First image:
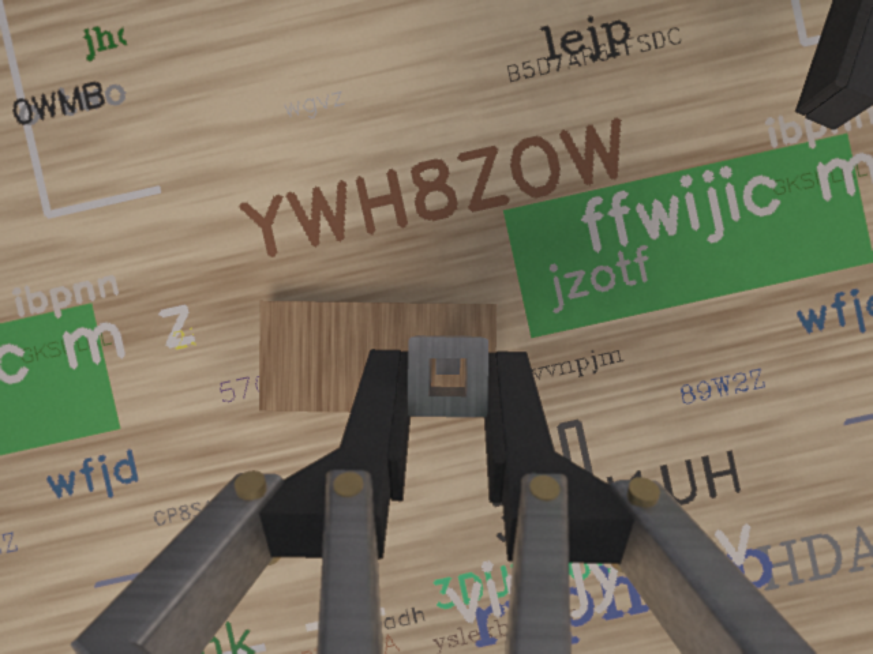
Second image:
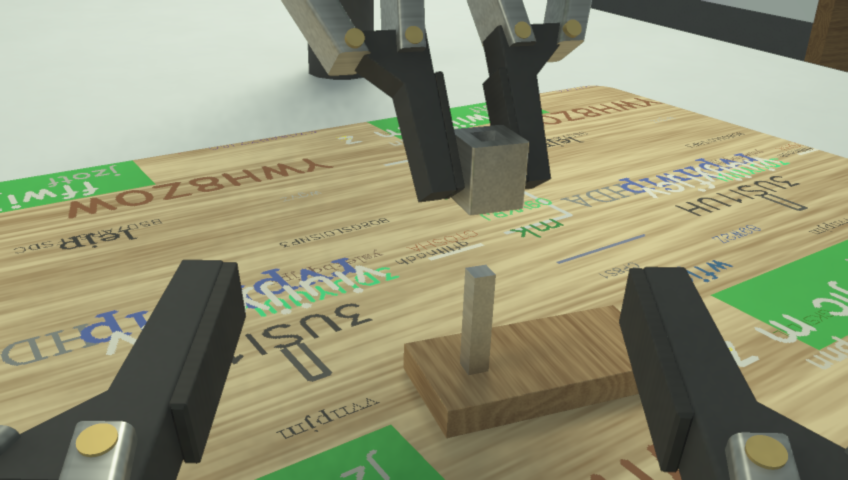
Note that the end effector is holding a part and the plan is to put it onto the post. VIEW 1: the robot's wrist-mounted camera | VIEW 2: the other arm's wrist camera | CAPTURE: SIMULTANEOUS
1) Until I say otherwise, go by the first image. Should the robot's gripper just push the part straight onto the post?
Yes. It's lined up and straight, so guide it straight on.
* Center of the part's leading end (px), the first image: (448, 370)
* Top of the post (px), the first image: (447, 362)
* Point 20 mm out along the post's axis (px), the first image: (447, 368)
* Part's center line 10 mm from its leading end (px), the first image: (448, 374)
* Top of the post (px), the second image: (480, 271)
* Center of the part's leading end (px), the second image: (484, 201)
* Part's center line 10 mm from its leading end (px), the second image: (486, 164)
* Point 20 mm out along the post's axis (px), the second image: (485, 202)
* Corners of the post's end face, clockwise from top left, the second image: (465, 267), (486, 264), (495, 274), (474, 278)
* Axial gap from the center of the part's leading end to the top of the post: 20 mm
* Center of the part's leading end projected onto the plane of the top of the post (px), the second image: (479, 270)
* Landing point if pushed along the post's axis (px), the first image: (448, 363)
